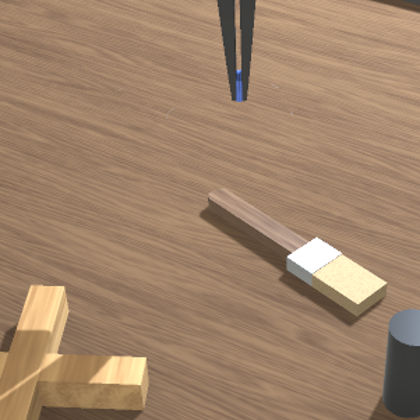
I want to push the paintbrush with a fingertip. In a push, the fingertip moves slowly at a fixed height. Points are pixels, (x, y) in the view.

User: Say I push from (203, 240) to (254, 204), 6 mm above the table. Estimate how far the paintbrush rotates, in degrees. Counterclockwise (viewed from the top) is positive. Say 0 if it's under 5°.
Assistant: -19

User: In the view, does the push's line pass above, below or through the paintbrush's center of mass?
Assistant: Above it

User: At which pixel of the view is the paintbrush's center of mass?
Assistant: (298, 251)

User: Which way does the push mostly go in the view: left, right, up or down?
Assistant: right
